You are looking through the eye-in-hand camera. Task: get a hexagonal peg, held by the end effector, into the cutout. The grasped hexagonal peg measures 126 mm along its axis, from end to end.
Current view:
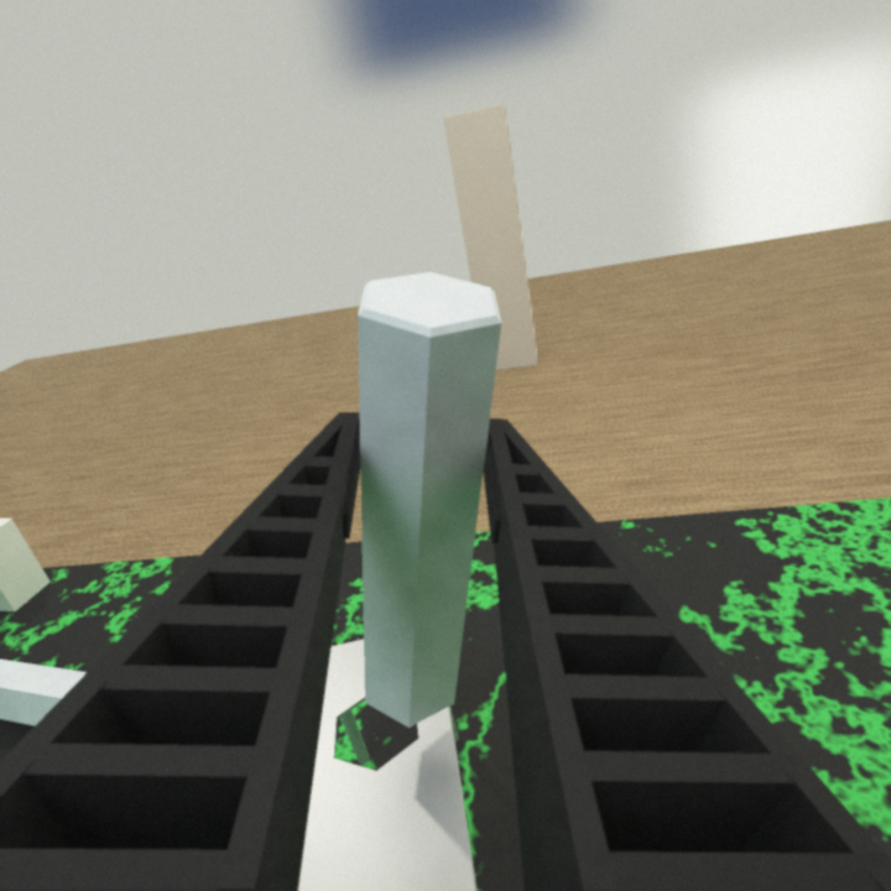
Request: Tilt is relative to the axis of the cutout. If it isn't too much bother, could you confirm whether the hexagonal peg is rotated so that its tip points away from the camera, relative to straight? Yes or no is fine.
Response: Yes
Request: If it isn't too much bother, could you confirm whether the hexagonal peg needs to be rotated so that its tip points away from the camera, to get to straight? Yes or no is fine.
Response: No
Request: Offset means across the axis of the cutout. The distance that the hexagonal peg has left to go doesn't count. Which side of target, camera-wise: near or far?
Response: Near.
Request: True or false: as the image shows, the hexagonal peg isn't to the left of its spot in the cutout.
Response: True
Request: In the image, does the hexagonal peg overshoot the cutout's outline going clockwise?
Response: Yes.
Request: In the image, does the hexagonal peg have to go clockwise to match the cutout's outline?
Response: No.
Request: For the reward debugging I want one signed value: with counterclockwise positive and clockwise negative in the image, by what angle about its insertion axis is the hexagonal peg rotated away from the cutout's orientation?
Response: -6°
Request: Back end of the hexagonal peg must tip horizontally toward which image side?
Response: Left
